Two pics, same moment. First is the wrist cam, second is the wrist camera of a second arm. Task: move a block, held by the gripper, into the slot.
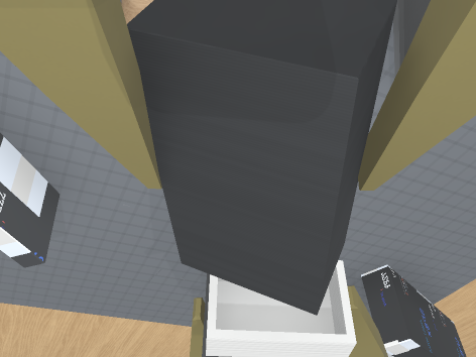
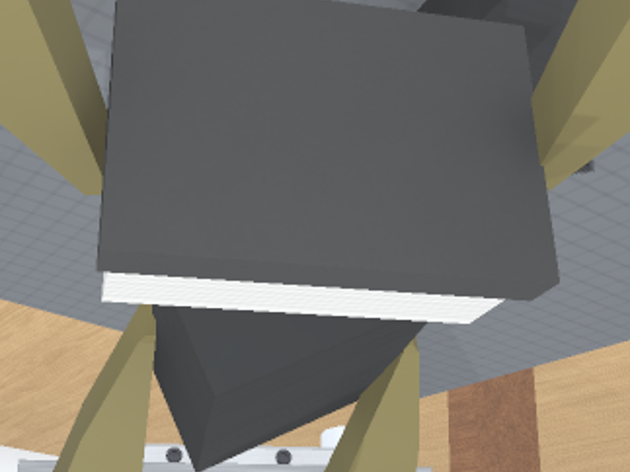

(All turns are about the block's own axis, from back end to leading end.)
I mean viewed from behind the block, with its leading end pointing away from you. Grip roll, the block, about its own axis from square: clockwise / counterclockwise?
clockwise
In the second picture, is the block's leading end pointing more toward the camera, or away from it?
toward
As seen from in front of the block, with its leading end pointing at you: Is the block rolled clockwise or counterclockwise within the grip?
counterclockwise
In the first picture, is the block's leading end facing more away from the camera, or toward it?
away
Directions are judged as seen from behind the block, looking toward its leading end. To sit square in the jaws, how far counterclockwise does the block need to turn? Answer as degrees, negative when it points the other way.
24
